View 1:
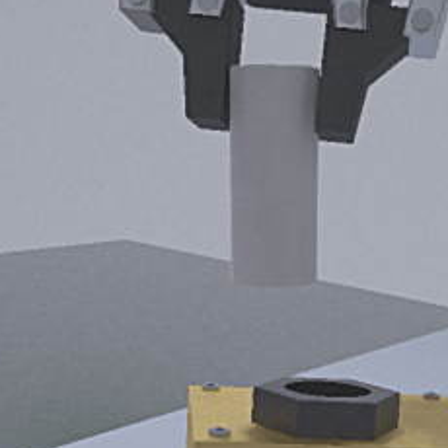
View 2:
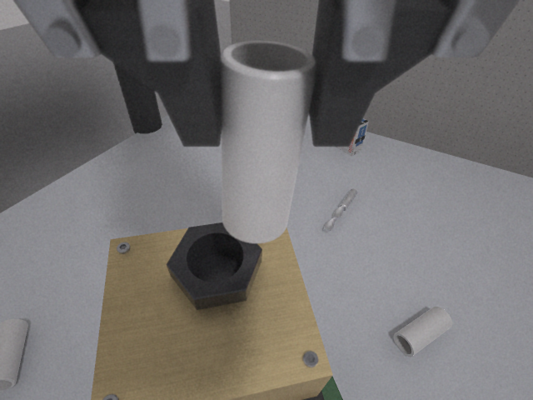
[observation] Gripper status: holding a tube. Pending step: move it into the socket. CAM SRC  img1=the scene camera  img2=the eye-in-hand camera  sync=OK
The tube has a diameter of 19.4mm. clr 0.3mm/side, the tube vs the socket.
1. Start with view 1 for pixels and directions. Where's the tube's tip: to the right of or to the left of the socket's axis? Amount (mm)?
14 mm left

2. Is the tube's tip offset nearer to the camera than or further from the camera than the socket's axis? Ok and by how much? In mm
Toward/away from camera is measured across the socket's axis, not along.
2 mm further

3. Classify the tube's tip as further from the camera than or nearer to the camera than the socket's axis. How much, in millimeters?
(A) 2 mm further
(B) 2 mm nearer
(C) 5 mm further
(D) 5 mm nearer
A

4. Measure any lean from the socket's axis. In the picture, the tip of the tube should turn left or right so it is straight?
left

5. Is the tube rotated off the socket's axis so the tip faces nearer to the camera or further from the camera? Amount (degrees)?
5° further

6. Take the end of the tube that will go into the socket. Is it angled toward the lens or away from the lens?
Away from the lens

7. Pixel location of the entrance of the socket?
(327, 388)

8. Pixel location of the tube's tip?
(274, 279)

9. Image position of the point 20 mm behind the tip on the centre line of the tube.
(274, 190)

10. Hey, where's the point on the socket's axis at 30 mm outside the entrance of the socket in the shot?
(336, 256)

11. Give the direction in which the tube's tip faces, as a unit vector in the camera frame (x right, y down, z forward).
[-0.01, 0.97, 0.23]

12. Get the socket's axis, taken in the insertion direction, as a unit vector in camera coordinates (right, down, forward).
[-0.06, 0.99, 0.14]

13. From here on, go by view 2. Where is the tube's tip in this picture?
(255, 217)

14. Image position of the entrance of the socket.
(215, 256)

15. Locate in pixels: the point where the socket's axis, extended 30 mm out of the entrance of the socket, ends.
(206, 200)

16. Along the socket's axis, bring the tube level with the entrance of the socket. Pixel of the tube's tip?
(254, 259)

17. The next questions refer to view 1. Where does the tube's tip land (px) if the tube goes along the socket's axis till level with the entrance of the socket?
(267, 383)
